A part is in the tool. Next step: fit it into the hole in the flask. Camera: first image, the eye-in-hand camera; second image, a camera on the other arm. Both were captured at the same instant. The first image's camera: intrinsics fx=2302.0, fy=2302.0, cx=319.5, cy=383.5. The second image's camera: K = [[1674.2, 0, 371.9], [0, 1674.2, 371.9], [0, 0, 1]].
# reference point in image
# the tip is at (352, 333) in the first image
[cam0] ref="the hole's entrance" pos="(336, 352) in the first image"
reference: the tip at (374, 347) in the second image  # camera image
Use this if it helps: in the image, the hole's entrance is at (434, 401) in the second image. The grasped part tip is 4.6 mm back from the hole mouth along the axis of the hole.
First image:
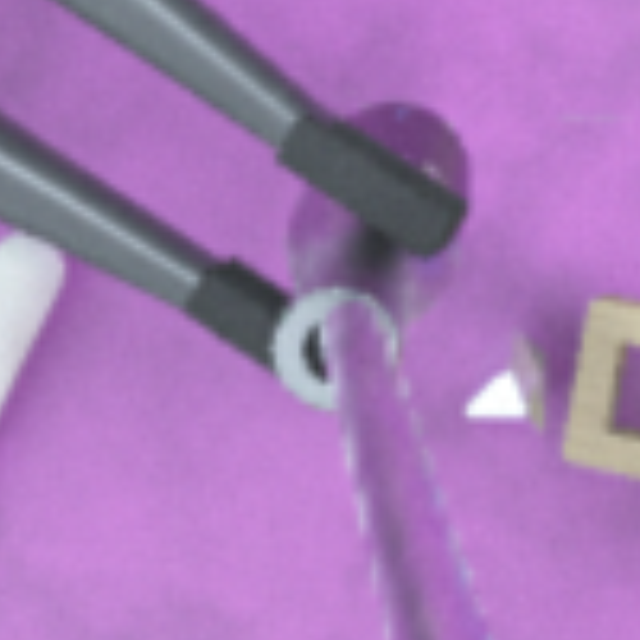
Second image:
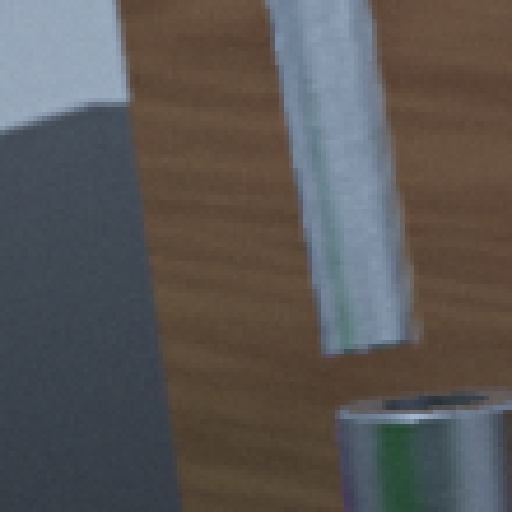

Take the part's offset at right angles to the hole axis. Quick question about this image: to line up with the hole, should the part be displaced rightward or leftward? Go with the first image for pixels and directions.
It should be displaced leftward.

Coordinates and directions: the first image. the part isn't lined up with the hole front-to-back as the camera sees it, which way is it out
forward, toward the camera

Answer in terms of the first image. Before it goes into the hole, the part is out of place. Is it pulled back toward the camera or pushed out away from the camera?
Pulled back

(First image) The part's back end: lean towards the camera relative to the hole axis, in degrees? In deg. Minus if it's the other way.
3

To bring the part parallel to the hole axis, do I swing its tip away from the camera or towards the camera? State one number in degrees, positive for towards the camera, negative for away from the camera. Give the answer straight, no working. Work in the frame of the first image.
3

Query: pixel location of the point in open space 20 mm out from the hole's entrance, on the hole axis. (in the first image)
(320, 399)

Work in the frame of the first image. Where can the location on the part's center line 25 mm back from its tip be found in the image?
(368, 390)

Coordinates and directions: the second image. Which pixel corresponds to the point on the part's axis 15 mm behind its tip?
(344, 160)

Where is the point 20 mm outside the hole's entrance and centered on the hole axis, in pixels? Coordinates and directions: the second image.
(415, 146)

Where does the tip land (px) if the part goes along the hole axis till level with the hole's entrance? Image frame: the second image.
(379, 405)

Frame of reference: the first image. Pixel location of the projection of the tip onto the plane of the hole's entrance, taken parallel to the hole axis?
(356, 323)
